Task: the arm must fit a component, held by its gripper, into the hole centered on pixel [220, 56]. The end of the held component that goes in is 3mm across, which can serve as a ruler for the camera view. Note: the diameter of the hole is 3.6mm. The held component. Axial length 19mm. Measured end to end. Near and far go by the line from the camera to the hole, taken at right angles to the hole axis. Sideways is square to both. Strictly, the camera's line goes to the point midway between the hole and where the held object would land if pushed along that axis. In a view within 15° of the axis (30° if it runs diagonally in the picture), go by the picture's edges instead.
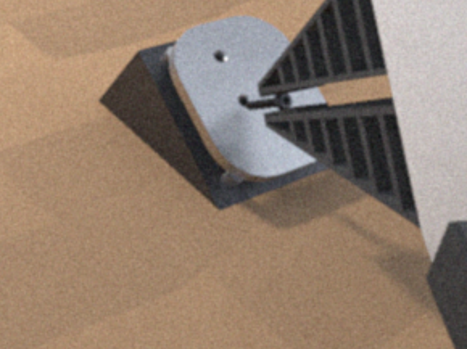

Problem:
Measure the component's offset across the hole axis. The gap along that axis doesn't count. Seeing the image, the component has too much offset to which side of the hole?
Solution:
The right

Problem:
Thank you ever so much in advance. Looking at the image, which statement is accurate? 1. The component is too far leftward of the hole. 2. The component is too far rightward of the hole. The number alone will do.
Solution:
2

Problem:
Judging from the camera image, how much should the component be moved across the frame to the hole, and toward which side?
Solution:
17.2 mm toward the left

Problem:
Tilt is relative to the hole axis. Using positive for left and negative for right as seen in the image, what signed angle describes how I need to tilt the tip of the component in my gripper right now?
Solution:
-18°

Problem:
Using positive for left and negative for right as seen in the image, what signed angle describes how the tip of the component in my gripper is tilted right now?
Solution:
18°

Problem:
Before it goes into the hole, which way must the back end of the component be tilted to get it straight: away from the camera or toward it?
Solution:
The back end must be tilted 14° away from the camera.

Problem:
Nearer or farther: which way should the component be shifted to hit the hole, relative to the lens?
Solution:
Farther

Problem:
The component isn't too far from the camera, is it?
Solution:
No, it isn't.

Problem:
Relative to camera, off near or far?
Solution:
Near
